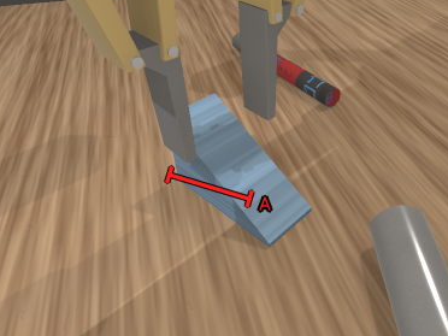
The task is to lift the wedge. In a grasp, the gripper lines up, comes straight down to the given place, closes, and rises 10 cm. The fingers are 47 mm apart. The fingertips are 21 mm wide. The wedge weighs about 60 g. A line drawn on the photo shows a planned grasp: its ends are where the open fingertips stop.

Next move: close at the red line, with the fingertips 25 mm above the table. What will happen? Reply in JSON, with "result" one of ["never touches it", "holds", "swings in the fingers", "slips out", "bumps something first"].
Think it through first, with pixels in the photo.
Open fingertips: (169, 174) and (249, 198)
Way in: clear.
The fingers overlap it by 5 mm from their tips.
They meet a corner or a slope.
That's too steep for friction to hold.
Answer: {"result": "slips out"}
